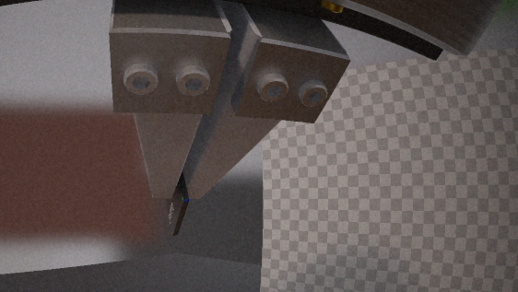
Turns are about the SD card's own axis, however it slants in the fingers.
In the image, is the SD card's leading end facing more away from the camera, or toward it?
Away

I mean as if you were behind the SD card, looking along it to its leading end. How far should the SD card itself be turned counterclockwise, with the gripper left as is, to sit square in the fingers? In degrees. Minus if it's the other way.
-7.3

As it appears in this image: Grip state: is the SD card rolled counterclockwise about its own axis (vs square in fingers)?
Yes

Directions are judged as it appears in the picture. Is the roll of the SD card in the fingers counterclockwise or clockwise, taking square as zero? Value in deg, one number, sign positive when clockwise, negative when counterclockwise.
-7.3

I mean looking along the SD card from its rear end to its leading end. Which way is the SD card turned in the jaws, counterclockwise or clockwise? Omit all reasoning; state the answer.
Counterclockwise
